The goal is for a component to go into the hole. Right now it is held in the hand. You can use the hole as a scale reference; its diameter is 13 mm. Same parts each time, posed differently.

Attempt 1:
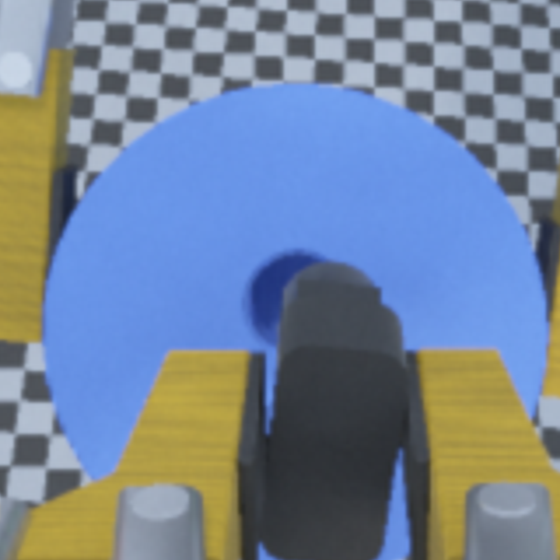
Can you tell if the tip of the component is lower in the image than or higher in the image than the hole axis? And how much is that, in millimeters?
0 mm
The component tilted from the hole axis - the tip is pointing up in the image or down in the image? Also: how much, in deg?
up, 15°
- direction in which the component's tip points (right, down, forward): [-0.01, -0.41, 0.91]

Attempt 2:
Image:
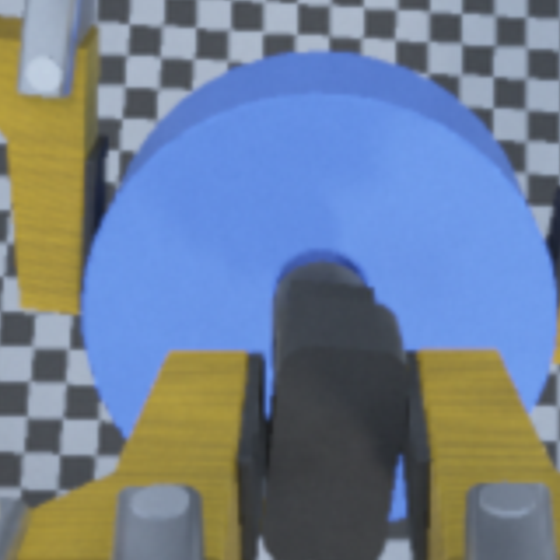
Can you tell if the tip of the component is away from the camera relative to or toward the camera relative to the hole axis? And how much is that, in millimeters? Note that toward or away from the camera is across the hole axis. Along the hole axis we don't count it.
toward, 4 mm
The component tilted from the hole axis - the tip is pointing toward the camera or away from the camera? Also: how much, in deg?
0°
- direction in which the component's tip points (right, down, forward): [-0.05, -0.41, 0.91]

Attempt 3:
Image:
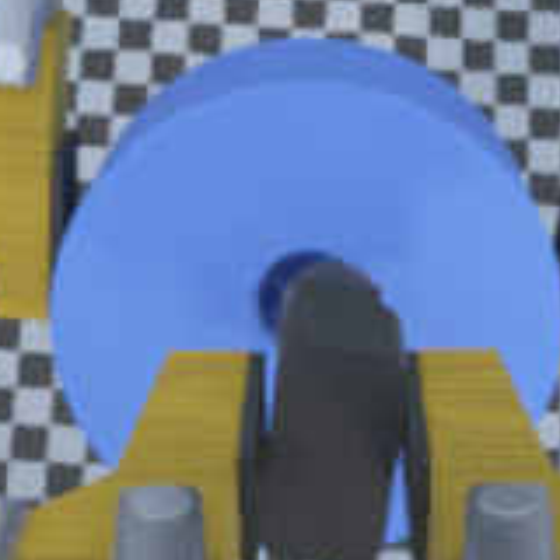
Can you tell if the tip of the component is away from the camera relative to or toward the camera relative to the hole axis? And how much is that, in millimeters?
0 mm
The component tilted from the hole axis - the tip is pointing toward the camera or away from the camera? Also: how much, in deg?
0°
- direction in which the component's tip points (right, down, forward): [-0.01, -0.41, 0.91]
